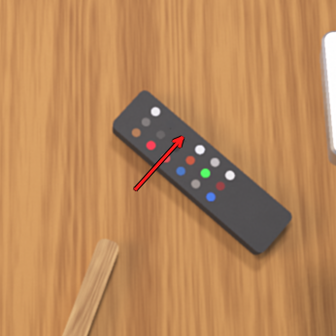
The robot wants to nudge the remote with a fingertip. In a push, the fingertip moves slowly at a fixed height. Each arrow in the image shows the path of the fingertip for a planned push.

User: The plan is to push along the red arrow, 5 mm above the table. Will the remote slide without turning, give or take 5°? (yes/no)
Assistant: no
